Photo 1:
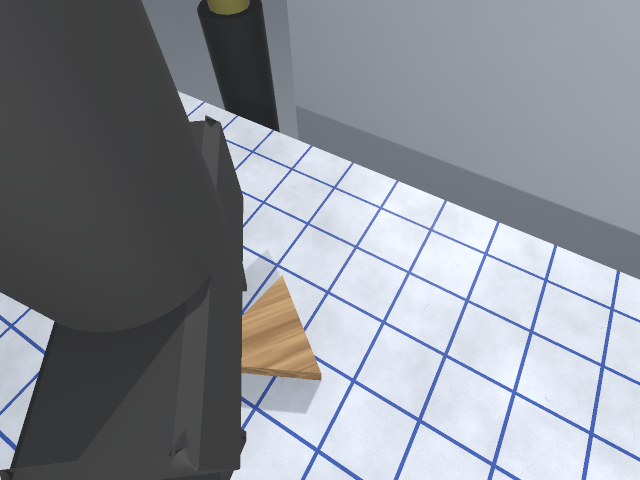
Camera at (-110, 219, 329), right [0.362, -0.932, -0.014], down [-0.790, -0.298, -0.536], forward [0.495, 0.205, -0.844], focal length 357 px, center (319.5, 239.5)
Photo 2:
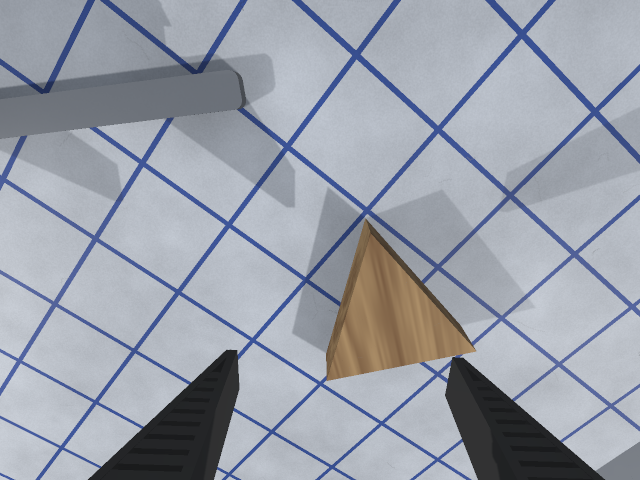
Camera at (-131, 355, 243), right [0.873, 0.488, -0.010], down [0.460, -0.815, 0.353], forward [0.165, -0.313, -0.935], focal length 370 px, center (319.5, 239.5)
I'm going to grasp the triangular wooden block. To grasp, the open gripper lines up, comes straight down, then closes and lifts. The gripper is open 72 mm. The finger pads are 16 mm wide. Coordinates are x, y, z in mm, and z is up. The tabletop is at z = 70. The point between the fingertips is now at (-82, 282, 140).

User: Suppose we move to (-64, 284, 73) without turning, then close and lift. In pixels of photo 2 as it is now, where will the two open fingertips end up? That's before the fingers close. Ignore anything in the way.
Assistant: (300, 292) and (438, 296)

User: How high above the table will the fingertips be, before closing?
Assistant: 3 mm

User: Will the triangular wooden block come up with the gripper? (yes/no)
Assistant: no

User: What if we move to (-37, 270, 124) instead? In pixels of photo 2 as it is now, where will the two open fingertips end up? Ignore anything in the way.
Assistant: (333, 407) and (507, 413)

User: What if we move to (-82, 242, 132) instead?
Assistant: (200, 427) and (381, 433)

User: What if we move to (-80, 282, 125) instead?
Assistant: (252, 345) and (440, 351)

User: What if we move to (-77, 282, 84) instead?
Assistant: (273, 295) and (420, 300)

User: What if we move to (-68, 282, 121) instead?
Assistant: (281, 351) and (462, 357)

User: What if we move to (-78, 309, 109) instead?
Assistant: (293, 273) and (472, 279)
